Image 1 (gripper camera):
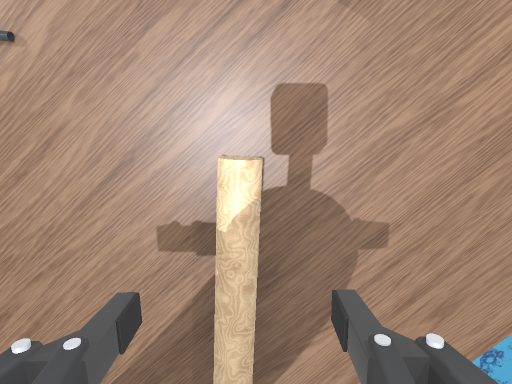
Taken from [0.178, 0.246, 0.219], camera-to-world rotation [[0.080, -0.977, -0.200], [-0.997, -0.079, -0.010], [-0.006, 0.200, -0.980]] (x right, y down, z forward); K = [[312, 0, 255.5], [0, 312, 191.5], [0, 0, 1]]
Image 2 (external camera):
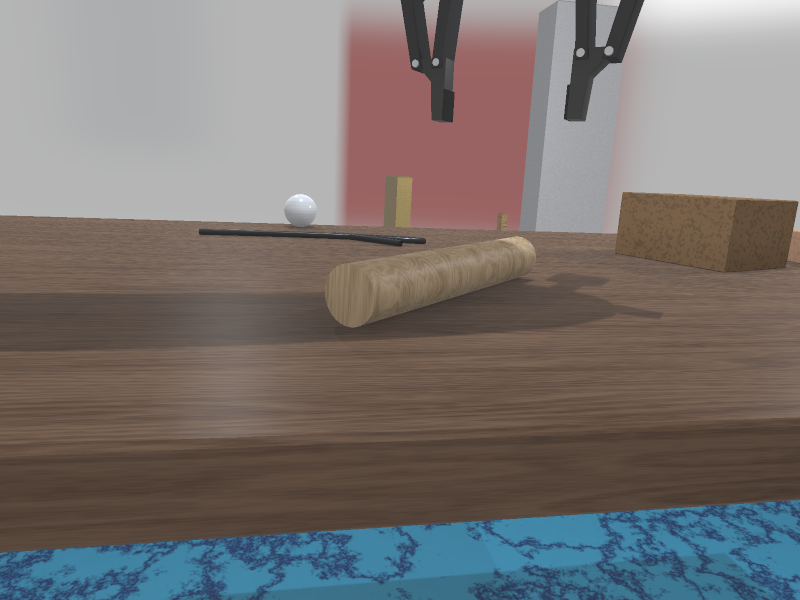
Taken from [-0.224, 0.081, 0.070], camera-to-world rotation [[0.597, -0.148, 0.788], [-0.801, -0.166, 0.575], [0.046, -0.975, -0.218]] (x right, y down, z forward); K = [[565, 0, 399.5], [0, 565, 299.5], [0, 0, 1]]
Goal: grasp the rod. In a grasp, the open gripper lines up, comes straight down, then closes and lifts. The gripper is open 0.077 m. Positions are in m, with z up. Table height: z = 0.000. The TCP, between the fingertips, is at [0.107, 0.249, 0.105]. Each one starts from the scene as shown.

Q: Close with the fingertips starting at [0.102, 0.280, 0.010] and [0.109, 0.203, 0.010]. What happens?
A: It's held firmly, and lifts cleanly.

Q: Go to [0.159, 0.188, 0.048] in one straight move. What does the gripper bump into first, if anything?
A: Nothing

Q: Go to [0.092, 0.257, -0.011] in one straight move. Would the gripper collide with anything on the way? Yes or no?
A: Yes

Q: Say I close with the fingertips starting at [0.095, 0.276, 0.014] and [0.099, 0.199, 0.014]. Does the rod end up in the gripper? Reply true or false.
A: true

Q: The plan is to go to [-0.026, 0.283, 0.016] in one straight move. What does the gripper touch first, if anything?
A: The rod

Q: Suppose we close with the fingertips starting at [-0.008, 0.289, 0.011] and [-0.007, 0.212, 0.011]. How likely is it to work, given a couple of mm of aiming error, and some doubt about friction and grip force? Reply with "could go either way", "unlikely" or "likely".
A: likely

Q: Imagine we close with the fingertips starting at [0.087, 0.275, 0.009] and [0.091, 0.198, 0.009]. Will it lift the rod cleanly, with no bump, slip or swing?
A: Yes.

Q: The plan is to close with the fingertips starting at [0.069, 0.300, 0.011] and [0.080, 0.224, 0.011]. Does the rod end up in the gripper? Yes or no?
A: Yes

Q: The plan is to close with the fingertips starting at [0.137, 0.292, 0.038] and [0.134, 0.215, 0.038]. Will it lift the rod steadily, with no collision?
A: No

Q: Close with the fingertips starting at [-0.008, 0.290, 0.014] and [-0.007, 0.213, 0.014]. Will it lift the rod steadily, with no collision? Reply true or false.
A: true
